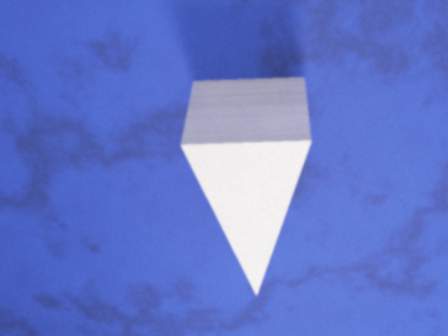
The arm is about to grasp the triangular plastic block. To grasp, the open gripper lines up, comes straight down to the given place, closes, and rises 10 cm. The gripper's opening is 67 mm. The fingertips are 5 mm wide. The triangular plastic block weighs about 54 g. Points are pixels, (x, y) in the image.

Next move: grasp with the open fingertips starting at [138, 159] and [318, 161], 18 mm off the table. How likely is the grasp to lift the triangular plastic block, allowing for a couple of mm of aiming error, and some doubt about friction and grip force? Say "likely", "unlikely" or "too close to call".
likely
